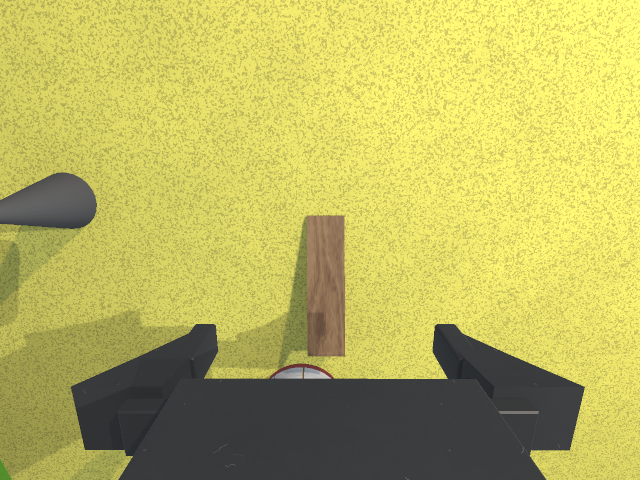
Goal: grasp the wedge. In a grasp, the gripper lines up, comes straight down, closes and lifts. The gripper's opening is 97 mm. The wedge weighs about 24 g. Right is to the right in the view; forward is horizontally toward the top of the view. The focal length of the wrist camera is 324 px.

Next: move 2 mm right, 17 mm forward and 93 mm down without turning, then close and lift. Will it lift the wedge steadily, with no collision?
Yes.
